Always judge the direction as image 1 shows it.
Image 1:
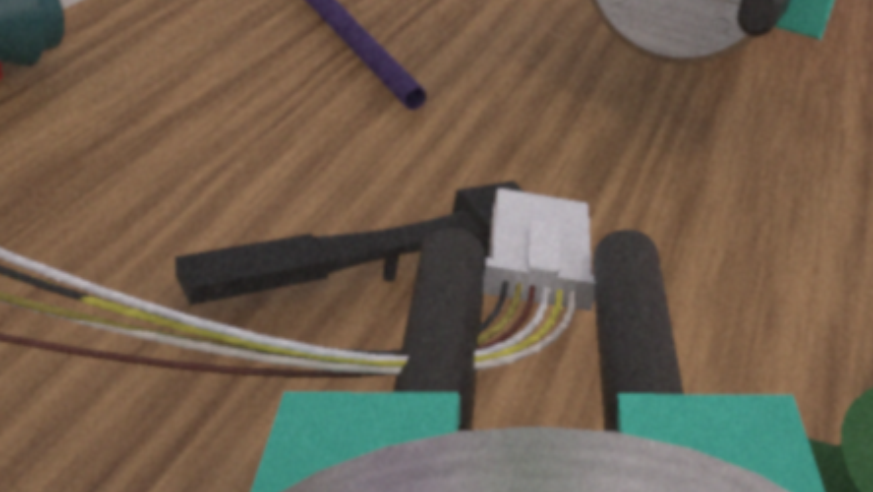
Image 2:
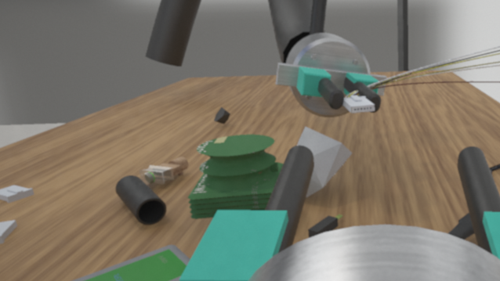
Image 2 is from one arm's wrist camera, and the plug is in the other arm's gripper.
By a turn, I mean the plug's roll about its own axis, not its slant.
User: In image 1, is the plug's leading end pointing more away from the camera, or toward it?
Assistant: away

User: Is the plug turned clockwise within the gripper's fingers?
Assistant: yes

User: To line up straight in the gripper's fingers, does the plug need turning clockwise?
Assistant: no

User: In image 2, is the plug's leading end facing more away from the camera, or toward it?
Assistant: toward
